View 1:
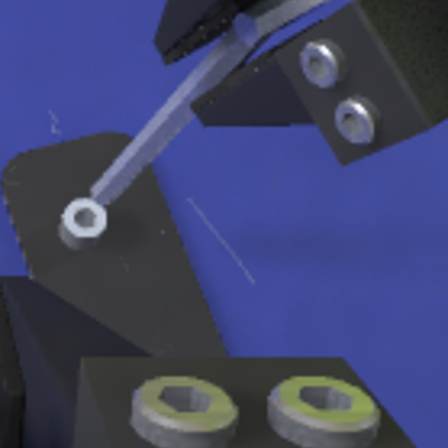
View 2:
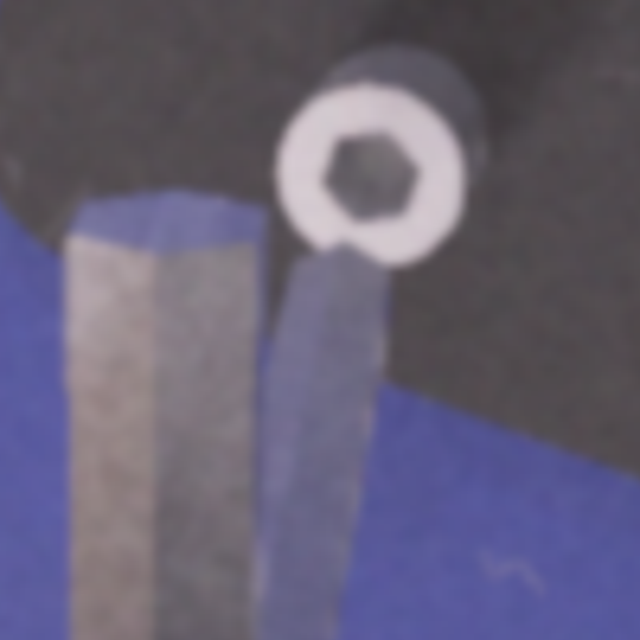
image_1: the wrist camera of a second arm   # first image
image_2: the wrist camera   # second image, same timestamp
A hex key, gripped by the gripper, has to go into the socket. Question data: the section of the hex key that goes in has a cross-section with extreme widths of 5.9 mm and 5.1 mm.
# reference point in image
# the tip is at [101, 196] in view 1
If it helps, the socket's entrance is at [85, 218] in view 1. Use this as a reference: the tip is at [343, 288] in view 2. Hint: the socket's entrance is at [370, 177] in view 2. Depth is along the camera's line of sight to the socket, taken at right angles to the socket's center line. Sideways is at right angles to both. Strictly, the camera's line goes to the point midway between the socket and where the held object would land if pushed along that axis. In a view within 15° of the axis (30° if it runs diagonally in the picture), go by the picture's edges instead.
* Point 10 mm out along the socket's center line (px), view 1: [92, 201]
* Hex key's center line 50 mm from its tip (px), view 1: [184, 104]
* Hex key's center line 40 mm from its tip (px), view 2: [278, 585]
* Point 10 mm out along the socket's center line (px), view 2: [333, 236]
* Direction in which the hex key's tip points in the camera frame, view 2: [0.15, -0.42, 0.89]
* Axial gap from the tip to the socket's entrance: 16.7 mm
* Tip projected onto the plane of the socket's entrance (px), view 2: [404, 186]
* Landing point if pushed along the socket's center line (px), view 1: [88, 225]

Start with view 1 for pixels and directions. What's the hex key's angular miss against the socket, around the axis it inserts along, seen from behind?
17 degrees counterclockwise

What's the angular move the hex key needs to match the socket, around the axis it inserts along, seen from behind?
17 degrees clockwise

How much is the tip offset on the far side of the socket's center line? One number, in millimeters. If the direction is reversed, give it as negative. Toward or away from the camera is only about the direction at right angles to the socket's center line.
-1.4

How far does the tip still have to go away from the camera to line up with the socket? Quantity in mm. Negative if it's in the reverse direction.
1.4

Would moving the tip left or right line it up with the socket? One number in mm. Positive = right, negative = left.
-1.5
